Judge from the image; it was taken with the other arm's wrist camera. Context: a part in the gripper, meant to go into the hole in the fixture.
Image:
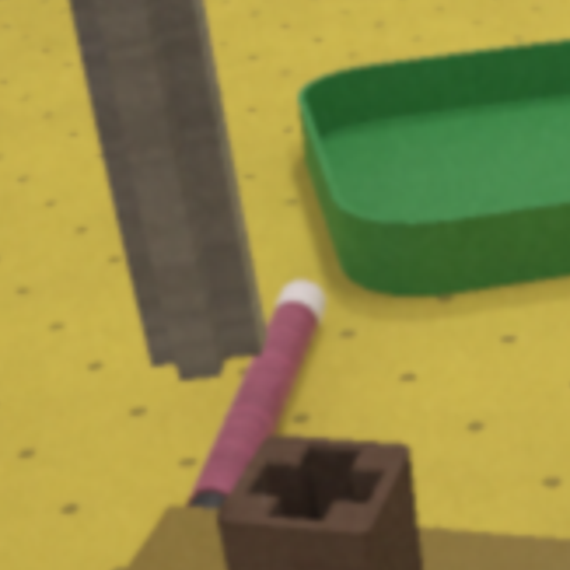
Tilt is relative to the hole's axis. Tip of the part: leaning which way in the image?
Right
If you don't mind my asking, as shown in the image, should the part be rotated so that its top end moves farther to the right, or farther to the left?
Its top end should move 2.7° farther to the right.
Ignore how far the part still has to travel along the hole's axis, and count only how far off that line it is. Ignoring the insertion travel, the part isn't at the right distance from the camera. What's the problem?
It's too far from the camera.
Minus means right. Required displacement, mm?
-10 mm
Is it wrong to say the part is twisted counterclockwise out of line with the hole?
No
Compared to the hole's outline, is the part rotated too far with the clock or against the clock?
against
